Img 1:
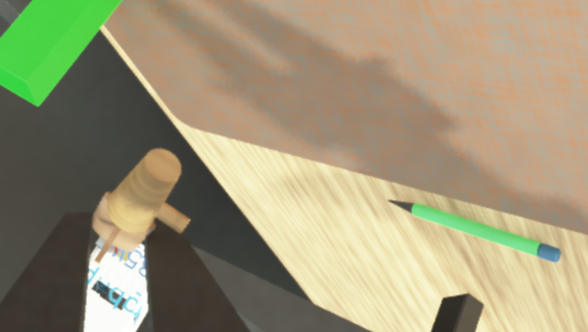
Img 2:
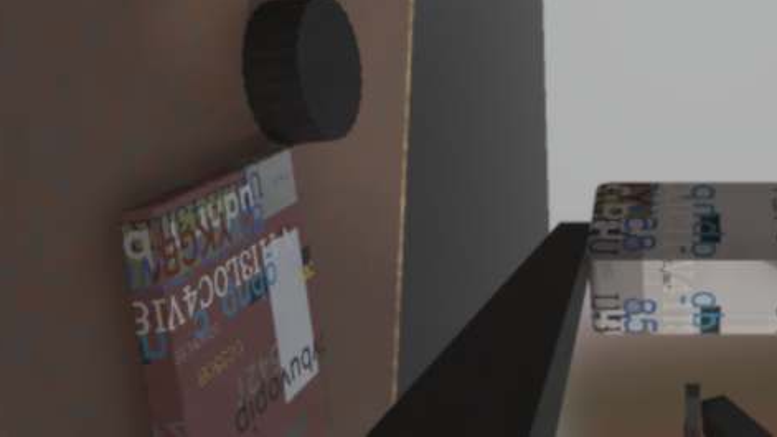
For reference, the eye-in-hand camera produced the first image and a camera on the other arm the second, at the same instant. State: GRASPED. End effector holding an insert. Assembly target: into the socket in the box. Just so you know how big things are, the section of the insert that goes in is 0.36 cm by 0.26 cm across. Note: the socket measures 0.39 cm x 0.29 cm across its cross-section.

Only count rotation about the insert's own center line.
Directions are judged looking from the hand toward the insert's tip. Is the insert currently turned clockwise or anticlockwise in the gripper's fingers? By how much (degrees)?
31 degrees clockwise

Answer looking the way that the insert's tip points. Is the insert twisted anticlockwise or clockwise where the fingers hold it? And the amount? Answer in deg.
31 degrees clockwise

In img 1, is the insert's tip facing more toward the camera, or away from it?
away

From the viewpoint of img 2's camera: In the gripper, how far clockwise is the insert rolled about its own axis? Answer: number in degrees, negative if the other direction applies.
-31
